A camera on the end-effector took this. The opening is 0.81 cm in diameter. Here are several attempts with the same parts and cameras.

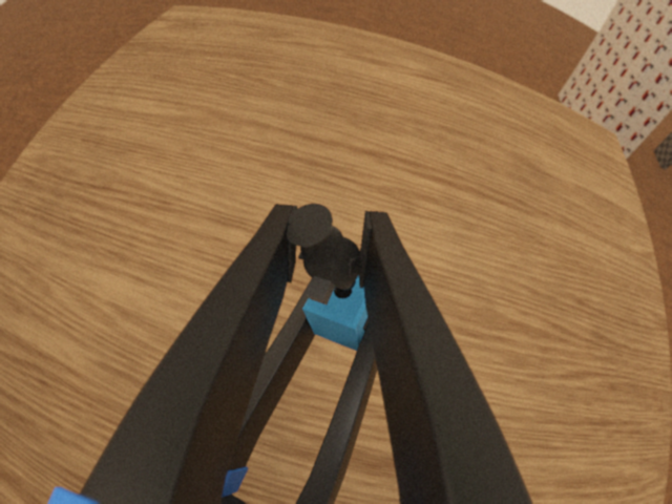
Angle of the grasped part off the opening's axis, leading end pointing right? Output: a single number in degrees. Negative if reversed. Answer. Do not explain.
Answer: 10
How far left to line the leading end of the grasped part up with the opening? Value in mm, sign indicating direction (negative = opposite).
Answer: 2
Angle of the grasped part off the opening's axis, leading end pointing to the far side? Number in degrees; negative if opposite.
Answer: 6
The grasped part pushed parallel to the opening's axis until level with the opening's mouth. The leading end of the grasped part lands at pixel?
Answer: [348, 288]
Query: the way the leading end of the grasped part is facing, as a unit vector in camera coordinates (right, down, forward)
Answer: [0.27, 0.45, 0.85]
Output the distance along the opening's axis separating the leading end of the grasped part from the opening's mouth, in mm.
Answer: 5 mm

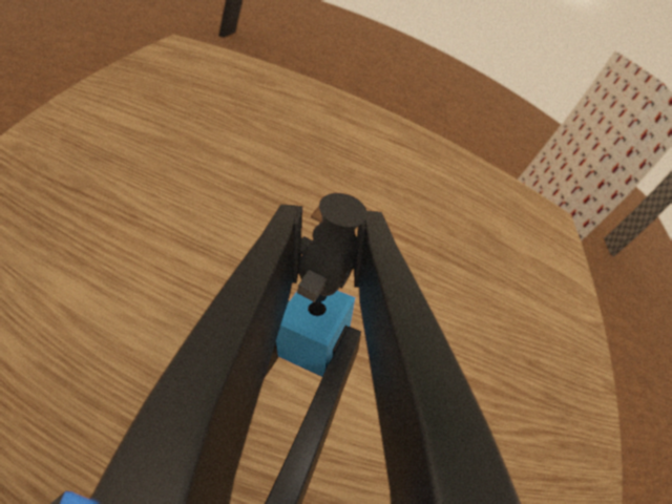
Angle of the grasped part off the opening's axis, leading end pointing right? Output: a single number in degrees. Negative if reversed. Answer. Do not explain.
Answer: -8
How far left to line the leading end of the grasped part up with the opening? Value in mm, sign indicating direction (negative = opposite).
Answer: 0
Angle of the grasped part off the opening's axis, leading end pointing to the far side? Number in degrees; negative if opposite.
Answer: 5
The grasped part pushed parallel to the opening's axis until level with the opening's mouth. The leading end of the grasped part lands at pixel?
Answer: [317, 309]
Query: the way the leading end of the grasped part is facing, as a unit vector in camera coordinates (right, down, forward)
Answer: [-0.21, 0.65, 0.73]
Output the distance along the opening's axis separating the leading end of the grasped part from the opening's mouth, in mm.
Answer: 9 mm

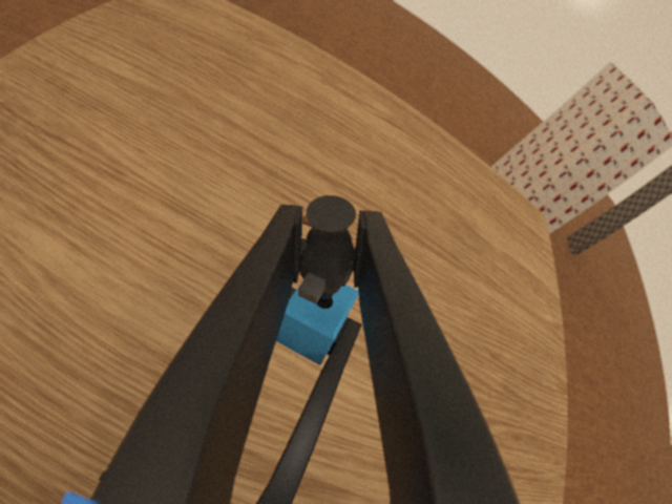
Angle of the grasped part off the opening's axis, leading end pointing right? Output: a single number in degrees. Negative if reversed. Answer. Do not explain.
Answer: 8
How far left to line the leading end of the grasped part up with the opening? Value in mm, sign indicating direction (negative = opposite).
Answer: -1
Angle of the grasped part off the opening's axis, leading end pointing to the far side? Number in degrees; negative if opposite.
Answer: 6
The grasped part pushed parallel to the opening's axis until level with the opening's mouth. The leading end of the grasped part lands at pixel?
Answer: [321, 301]
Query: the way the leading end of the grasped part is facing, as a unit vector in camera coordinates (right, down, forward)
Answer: [-0.06, 0.60, 0.80]
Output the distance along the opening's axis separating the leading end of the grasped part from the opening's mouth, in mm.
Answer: 8 mm
